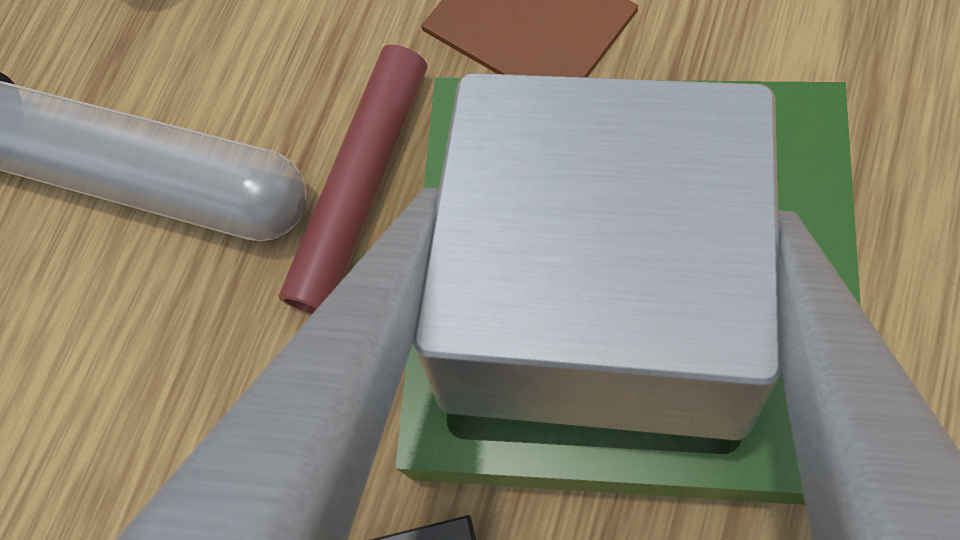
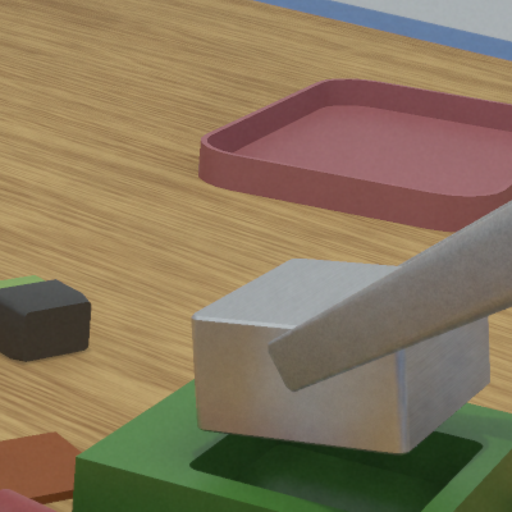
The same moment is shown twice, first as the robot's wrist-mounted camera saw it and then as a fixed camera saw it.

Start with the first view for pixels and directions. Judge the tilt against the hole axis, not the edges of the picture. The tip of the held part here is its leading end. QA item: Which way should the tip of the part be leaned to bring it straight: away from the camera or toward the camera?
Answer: The tip should be leaned 8.2° away from the camera.
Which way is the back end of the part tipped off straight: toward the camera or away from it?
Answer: The back end is tipped away from the camera.
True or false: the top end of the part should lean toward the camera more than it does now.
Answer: True
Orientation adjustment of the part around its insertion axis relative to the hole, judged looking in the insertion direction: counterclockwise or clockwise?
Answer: counterclockwise
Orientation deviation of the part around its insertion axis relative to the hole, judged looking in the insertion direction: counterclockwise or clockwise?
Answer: clockwise
